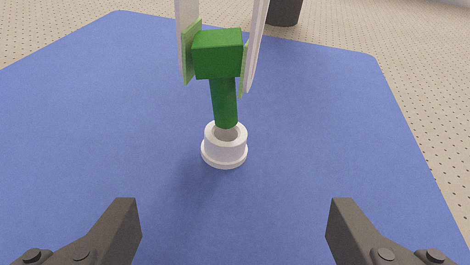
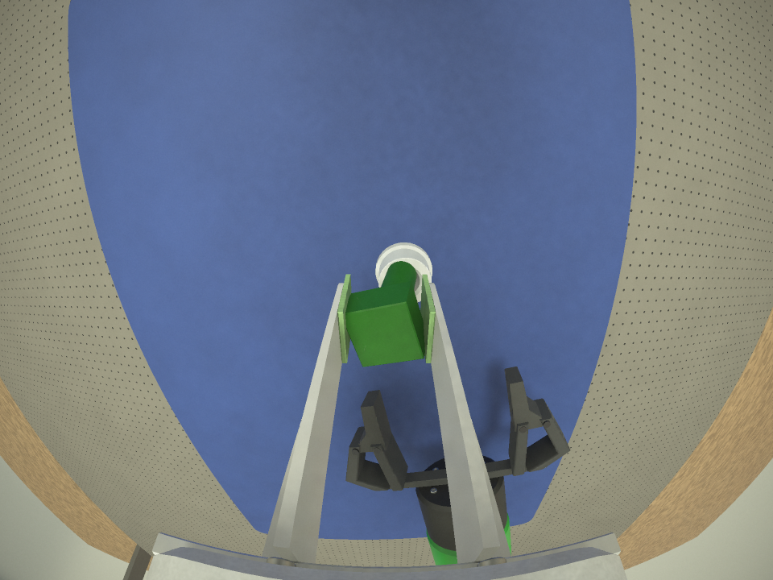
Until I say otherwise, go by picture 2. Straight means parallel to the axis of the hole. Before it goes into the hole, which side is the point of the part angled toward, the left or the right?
It's angled toward the right.

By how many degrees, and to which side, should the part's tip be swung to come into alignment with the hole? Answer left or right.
10 degrees, left

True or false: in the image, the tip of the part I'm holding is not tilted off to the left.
True

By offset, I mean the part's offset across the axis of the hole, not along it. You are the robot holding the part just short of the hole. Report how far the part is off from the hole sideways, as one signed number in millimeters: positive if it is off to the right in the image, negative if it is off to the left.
-1.1 mm

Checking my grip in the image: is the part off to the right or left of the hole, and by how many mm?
Left, 1.1 mm

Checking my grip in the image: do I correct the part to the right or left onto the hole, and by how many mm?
Right, 1.1 mm

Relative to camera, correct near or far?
Far

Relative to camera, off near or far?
Near
